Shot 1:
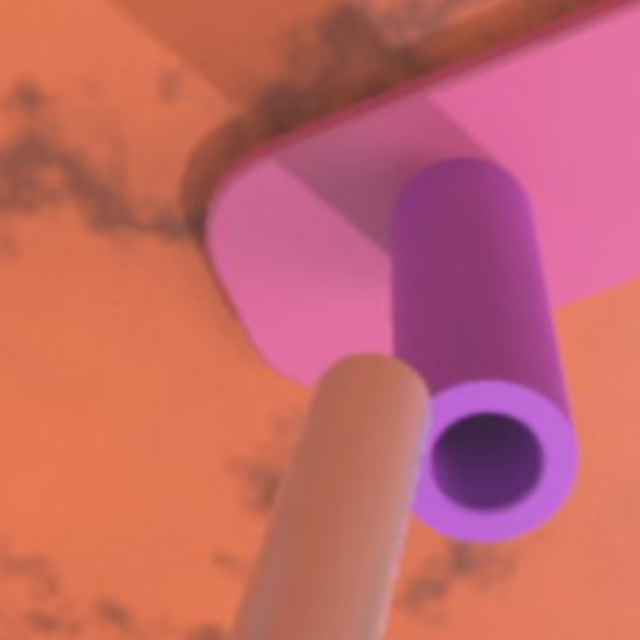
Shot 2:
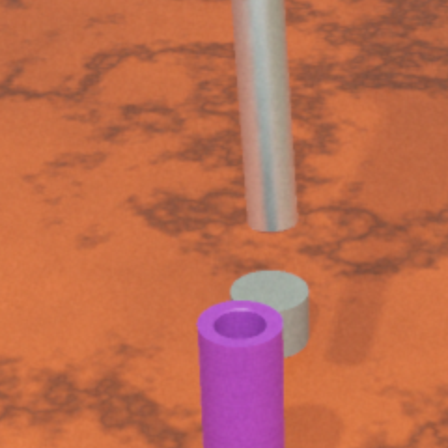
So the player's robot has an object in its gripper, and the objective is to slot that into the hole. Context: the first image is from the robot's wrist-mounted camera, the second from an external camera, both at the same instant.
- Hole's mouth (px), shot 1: x=485, y=463
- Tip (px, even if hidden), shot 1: x=372, y=403
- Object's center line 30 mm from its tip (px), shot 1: x=318, y=593
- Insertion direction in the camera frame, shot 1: [0.04, -0.57, 0.82]
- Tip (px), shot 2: x=273, y=225
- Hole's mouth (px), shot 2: x=240, y=323
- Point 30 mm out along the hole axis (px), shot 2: x=236, y=190
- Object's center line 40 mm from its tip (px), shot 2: x=259, y=32
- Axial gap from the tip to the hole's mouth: 13 mm
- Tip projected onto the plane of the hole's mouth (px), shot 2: x=273, y=282
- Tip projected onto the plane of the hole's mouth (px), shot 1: x=372, y=335
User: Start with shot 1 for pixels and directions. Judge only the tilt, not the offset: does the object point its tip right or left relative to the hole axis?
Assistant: Right
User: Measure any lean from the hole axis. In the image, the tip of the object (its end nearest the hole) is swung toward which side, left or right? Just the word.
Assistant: right
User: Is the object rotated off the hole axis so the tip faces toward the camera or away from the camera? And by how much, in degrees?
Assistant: Away, 1.1 degrees
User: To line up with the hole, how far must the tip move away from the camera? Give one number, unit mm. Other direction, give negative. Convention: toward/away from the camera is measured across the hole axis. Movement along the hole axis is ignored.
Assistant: 14
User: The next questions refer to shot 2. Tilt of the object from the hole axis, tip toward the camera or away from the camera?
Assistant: Toward
